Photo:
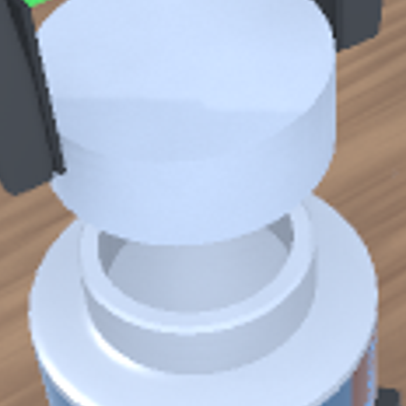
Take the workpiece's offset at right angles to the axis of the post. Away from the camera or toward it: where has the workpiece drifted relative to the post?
Toward it
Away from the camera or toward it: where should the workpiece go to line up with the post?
Away from it
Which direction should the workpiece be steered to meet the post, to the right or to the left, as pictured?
It should be steered to the left.
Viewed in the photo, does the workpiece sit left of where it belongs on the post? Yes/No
No
